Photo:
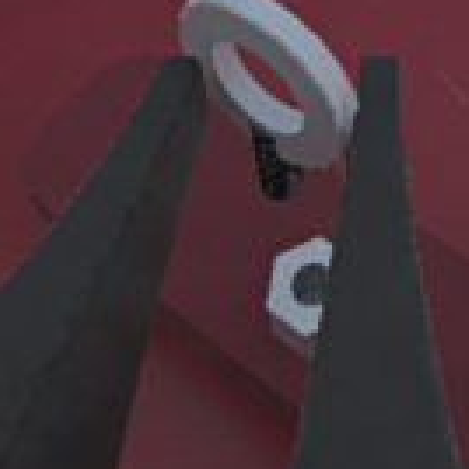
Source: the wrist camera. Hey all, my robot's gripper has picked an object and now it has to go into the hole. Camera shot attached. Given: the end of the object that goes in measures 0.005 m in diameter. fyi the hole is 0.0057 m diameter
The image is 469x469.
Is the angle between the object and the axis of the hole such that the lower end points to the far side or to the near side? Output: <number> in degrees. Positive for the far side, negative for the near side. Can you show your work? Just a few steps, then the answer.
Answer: If it were straight, the object would be seen about 29° from end-on
It's seen about 32° from end-on
Its rear end leans 32 - 29 = 3° to the far side, so its lower end points to the near side
=> -3
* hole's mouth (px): (312, 284)
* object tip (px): (282, 181)
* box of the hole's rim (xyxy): [290, 262, 334, 306]
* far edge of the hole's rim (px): (308, 262)
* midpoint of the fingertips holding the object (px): (284, 85)
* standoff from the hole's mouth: 27.8 mm
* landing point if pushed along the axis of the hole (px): (302, 290)
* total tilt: 3°
